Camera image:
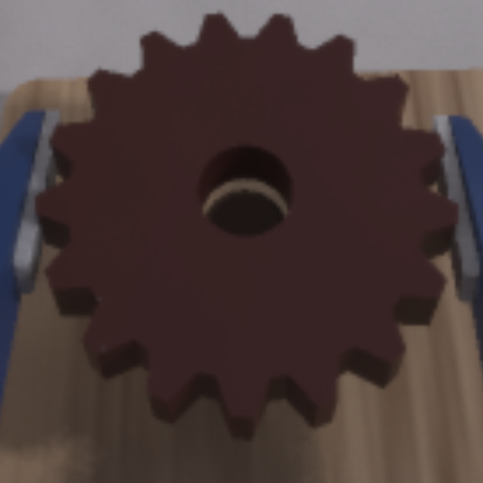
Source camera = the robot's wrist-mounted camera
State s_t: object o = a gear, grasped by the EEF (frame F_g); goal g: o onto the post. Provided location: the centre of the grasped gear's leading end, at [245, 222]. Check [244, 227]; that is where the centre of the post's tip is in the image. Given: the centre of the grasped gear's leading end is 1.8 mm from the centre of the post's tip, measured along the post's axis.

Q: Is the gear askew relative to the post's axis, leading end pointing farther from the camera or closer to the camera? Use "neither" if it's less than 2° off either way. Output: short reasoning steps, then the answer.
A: If it were straight, the gear would be seen about 22° from end-on
It's seen about 22° from end-on
Its back end leans 22 - 22 = 0°
Answer: neither

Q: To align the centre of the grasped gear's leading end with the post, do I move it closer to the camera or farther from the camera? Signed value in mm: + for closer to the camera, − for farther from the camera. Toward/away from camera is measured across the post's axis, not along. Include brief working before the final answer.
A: Leading end at [245, 222], post at [244, 227]
Gap along the axis ≈ 1.8 mm
Pushed straight on, it lands at [245, 227]
Its miss has a component of 0.0 px farther from the camera
Scale that way ≈ 7.4 px/mm
Offset = 0.0 / 7.4 = 0.0 mm
Answer: 0.0

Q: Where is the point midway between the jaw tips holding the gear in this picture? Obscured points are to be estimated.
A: [245, 125]

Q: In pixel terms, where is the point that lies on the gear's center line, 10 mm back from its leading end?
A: [245, 189]

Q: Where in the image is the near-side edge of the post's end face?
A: [244, 261]

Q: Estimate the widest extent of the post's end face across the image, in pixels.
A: 70 px

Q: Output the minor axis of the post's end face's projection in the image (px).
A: 67 px

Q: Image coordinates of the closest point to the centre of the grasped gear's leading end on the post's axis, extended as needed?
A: [244, 222]

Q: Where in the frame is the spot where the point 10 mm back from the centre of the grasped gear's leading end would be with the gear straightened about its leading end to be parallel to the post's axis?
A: [245, 190]
